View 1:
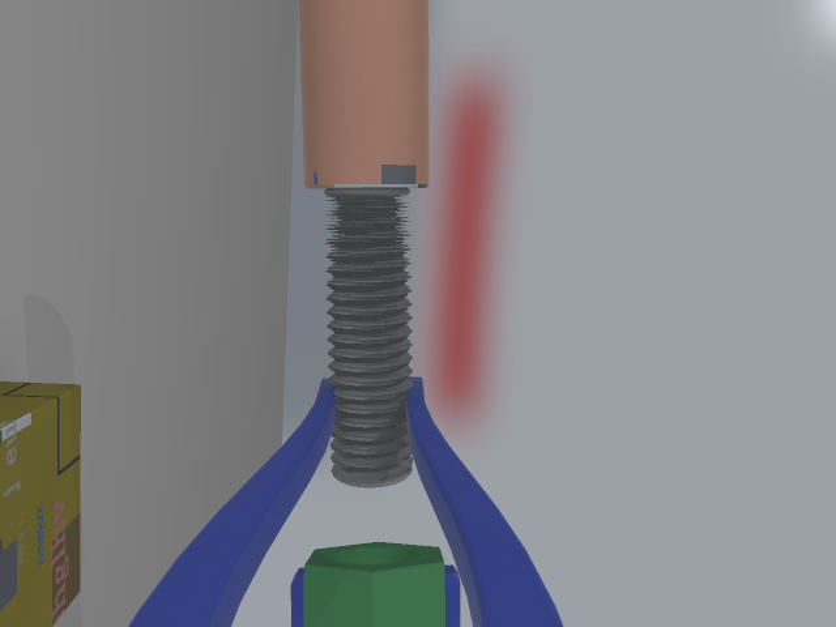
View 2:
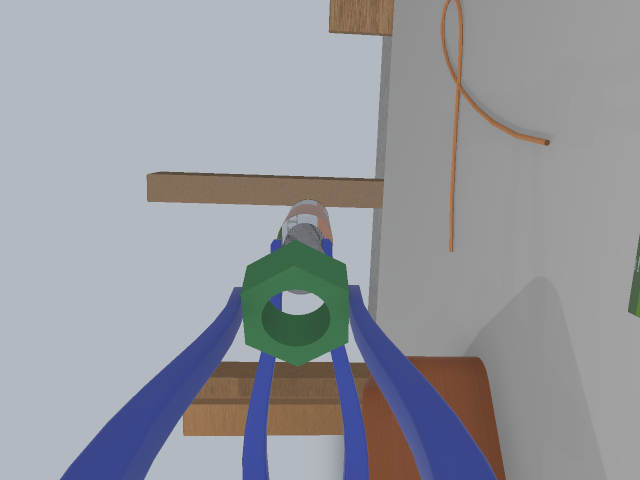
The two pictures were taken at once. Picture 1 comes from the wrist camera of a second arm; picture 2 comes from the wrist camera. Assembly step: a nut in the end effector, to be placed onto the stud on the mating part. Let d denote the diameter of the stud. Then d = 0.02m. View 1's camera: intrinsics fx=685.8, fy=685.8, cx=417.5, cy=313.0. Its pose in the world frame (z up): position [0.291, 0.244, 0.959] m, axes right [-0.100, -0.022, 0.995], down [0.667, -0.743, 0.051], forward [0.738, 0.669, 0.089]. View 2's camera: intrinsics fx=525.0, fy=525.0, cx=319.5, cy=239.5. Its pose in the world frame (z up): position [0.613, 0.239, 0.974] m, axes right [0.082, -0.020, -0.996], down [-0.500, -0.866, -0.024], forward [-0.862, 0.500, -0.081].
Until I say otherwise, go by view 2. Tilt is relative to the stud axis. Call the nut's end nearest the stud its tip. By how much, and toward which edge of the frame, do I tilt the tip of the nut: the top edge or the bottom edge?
18° toward the bottom edge
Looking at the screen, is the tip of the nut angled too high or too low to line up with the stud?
Too high
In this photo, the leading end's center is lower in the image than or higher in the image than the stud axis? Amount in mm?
2 mm lower
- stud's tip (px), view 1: (372, 472)
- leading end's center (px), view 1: (375, 555)
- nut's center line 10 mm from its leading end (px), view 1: (376, 598)
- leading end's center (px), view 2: (297, 288)
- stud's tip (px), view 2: (300, 269)
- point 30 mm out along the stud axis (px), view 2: (297, 289)
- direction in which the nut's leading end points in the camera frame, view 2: [-0.01, -0.45, 0.89]
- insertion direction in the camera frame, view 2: [-0.01, -0.15, 0.99]
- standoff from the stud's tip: 20 mm
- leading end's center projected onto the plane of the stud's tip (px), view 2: (299, 275)
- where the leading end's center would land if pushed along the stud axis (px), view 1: (374, 475)
